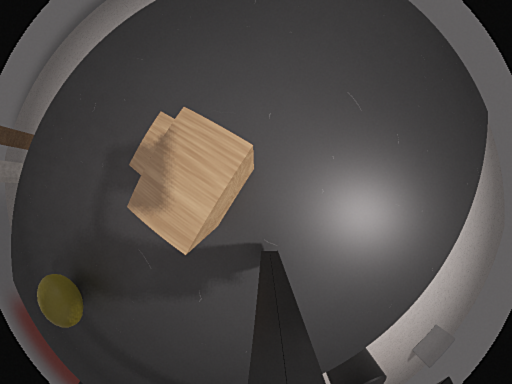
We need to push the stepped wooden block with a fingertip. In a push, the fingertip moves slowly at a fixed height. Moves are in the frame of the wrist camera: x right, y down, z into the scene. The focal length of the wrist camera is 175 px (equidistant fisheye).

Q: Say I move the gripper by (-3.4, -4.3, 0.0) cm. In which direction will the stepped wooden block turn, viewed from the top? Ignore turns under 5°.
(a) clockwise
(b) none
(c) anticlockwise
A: b

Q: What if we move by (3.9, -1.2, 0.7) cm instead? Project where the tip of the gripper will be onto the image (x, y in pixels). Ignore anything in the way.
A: (320, 238)

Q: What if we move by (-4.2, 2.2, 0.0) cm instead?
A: (210, 285)

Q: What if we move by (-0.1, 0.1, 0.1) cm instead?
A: (266, 259)

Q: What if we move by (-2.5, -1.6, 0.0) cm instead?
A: (230, 237)

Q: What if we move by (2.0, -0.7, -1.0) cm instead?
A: (301, 253)

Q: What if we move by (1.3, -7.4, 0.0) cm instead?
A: (288, 149)
